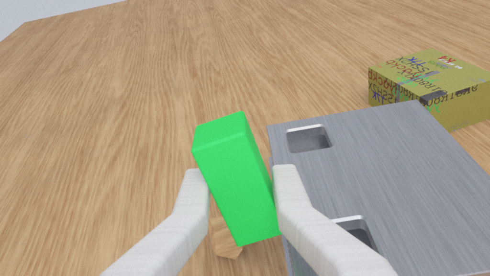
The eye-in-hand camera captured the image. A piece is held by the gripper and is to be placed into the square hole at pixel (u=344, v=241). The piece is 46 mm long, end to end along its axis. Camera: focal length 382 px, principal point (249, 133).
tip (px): (260, 225)
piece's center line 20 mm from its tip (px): (243, 186)
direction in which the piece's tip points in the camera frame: [0.33, 0.84, 0.43]
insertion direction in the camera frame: [0.17, 0.83, 0.53]
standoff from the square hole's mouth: 4.4 mm
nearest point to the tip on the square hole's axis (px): (343, 233)
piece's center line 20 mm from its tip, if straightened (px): (252, 187)
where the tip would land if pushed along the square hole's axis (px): (261, 232)

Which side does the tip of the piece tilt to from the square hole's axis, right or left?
right

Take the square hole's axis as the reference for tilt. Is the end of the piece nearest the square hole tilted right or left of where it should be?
right

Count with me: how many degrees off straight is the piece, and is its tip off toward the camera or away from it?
5 degrees, toward the camera.

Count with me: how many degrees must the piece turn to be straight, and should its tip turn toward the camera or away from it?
5 degrees, away from the camera.

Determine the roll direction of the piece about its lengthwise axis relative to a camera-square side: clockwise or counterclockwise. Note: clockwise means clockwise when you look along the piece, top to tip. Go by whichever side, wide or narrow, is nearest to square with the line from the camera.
clockwise

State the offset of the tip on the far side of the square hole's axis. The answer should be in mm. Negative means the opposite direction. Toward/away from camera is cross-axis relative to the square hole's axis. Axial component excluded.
9.2

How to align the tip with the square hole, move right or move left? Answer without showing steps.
right

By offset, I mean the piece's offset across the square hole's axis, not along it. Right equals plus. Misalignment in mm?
-31.8 mm
